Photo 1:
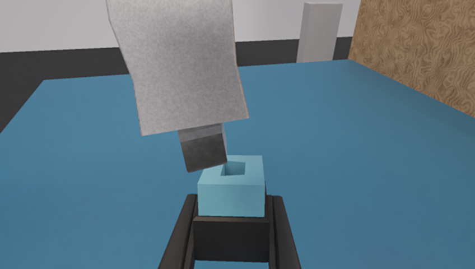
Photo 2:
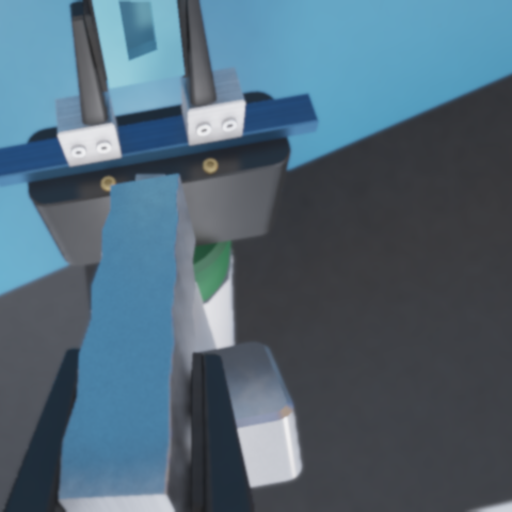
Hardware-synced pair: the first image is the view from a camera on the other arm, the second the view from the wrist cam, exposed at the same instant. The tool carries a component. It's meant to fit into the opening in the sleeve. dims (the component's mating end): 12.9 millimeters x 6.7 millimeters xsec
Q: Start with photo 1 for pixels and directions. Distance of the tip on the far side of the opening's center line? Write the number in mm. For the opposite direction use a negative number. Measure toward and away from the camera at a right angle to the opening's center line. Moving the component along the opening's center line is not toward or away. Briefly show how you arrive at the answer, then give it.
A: Photo 1: tip at [209, 155], opening at [233, 167]
Photo 2: tip at [156, 192], opening at [139, 29]
Let g be the gap along the axis, d the offset away from photo 1's camera, and s the offset to the right in photo 1
s ≈ -5.6 mm
In photo 1 it looks 2.2 mm out along the axis: 0.93 g + 0.36 d + 0.01 s = 2.2
In photo 2 it looks 36.7 mm out along the axis: 0.27 g - 0.96 d = 36.7
Solving: g = 15.5 mm, d = -33.9 mm
So: -33.9
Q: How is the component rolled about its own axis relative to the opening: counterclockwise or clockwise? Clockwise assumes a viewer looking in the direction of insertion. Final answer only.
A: counterclockwise
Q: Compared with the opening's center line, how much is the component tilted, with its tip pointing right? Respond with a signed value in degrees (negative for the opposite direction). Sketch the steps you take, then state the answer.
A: Tip at [209, 155]
20 mm back along its center line: [186, 43]
If it were straight, that would be at [206, 42]
The difference has a component of 19.2 px left
At about 6.08 px/mm, that's 19.2 / 6.08 = 3.2 mm
Its tail end leans asin(3.2 / 20) = 9° that way, so its tip points right
So: 9
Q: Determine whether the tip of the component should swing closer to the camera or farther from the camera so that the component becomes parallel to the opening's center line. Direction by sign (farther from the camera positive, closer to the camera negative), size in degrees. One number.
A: -3
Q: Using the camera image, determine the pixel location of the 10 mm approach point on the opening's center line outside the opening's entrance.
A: [233, 137]
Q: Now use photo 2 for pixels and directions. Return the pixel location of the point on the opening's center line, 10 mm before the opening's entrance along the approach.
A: [142, 42]
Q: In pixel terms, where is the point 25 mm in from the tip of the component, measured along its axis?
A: [150, 262]
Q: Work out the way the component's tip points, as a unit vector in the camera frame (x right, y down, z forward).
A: [0.07, -0.68, 0.73]
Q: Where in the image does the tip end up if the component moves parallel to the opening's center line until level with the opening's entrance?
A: [150, 162]
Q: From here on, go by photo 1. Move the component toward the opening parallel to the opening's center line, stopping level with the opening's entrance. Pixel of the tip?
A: [211, 230]
